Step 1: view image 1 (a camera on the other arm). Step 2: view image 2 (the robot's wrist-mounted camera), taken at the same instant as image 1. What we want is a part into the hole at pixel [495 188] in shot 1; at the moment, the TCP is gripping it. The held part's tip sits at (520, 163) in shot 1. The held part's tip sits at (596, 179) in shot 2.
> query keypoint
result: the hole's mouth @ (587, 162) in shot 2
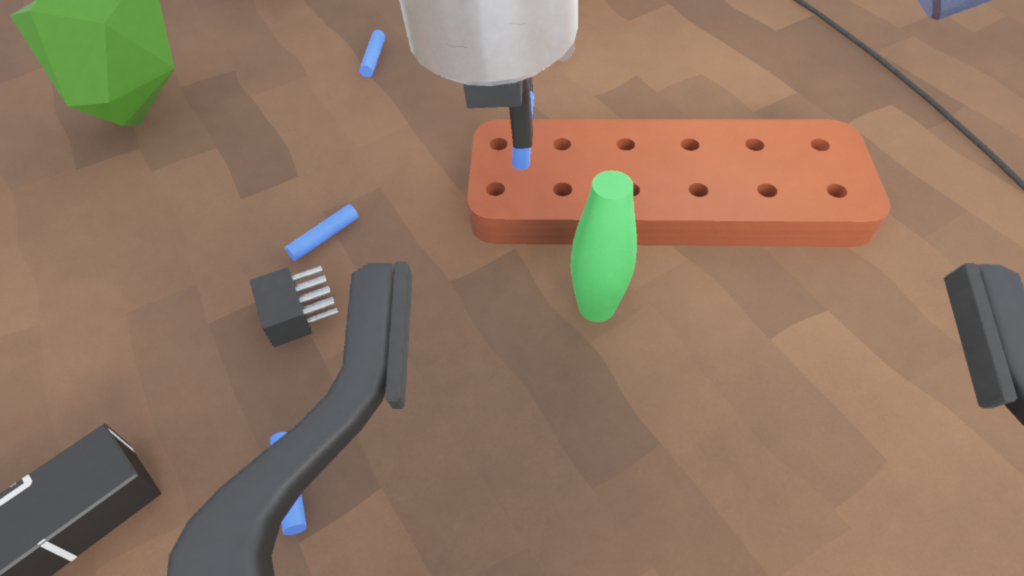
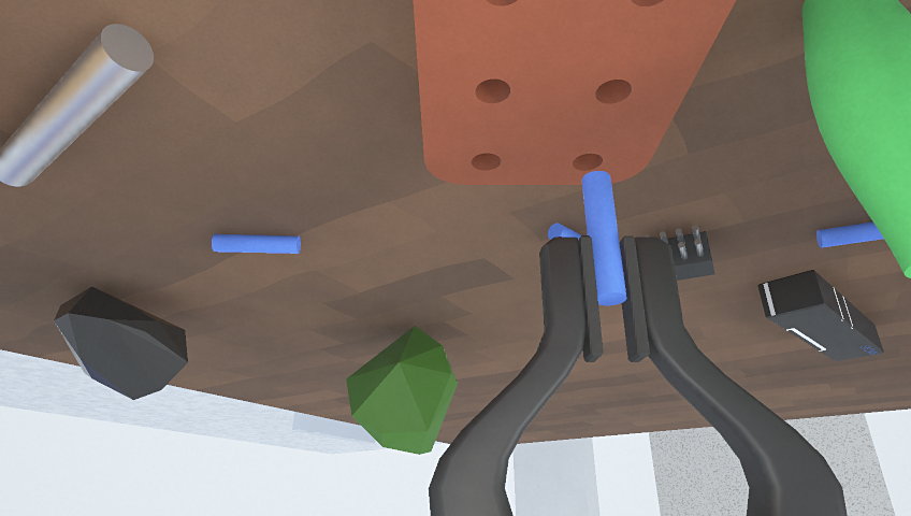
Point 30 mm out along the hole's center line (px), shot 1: (491, 122)
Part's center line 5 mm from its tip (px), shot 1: (521, 152)
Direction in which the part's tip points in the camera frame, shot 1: [-0.03, 0.62, 0.79]
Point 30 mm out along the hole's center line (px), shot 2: (601, 278)
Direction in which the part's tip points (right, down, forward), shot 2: [0.02, -0.88, 0.48]
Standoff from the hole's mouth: 11 mm
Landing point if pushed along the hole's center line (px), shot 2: (590, 138)
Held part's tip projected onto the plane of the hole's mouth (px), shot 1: (521, 186)

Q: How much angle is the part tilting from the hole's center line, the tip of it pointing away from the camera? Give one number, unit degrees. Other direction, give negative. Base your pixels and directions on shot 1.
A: -1

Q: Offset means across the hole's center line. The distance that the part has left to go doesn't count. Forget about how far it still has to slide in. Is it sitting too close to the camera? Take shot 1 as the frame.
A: No

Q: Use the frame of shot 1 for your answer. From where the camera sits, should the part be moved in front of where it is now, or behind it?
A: in front

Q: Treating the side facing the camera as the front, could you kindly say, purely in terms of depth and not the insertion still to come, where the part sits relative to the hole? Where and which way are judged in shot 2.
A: In front of it
